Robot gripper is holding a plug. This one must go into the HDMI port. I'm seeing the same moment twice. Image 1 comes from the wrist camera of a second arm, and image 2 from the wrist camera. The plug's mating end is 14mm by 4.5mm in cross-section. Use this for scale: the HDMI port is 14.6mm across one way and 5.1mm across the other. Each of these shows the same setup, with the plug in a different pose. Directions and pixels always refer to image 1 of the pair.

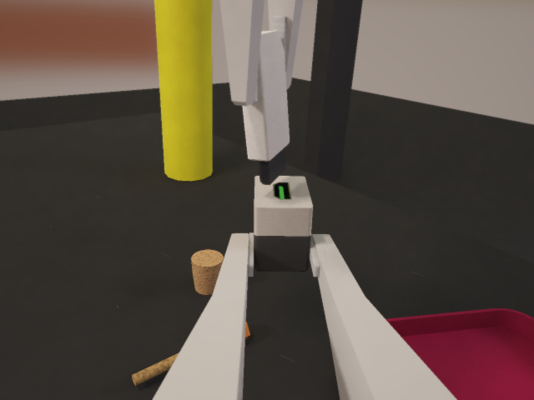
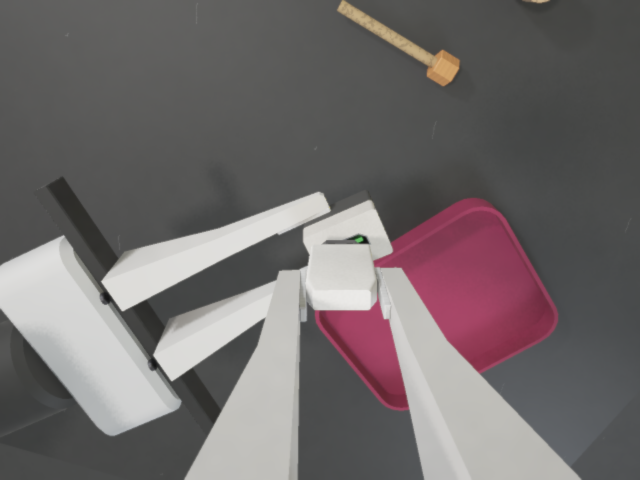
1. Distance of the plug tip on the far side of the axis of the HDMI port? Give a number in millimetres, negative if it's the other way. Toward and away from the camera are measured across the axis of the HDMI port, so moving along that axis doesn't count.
-2

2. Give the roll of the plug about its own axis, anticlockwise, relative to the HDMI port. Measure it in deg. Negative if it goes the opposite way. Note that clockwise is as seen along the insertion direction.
-23
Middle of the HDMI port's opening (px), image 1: (281, 190)
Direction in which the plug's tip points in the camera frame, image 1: [0.08, 0.90, 0.42]

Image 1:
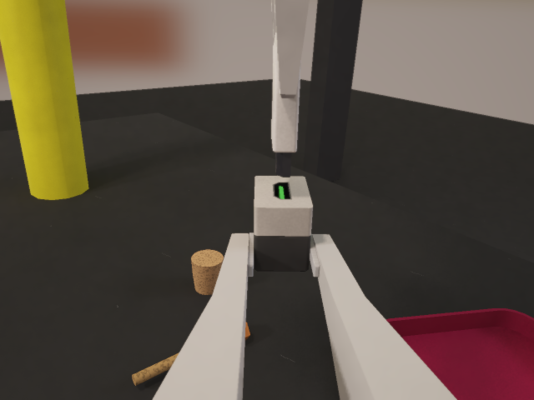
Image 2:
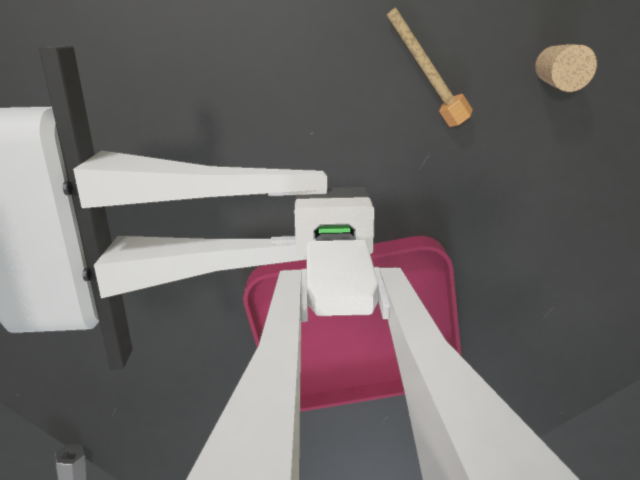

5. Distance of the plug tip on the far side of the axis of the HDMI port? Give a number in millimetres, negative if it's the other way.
0

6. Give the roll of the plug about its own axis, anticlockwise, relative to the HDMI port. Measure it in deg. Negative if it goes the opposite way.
0
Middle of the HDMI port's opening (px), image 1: (281, 190)
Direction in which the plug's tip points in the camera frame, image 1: [-0.02, 0.91, 0.41]
